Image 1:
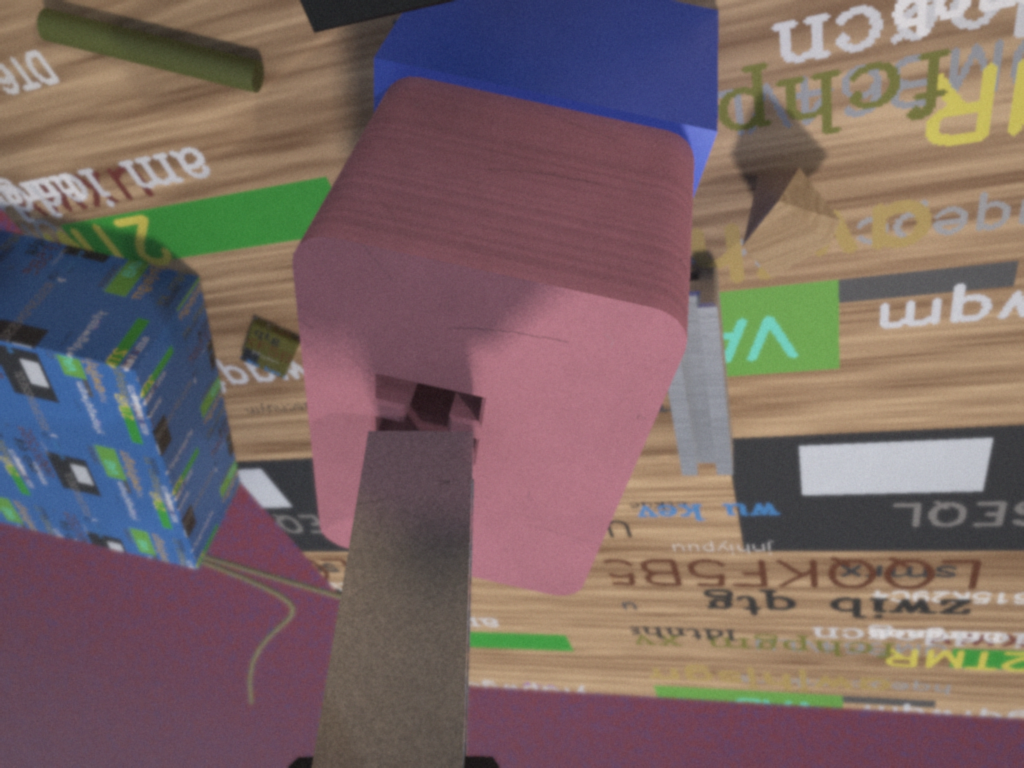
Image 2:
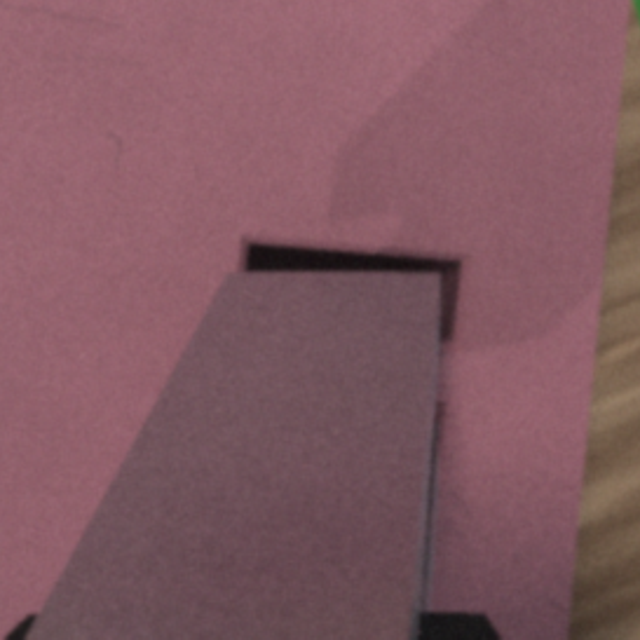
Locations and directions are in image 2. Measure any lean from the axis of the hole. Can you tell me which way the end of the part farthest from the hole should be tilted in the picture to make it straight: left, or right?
Right
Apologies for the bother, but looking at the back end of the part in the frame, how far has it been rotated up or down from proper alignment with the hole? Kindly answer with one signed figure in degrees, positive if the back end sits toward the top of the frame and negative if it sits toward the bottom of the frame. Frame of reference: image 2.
-6°
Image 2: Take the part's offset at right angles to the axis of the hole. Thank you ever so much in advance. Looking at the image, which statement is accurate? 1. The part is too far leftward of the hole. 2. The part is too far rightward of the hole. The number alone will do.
1
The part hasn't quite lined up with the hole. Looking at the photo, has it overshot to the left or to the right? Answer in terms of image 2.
It has overshot to the left.
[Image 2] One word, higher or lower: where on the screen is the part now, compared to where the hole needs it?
higher
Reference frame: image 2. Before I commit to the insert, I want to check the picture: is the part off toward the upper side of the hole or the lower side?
It's off toward the upper side in the picture.
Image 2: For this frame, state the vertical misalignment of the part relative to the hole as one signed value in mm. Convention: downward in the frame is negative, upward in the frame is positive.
+1 mm
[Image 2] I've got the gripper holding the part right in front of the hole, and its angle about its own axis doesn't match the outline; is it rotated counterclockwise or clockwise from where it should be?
It's rotated 7° counterclockwise from where it should be.
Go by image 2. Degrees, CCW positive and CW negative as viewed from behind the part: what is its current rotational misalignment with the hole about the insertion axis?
7°
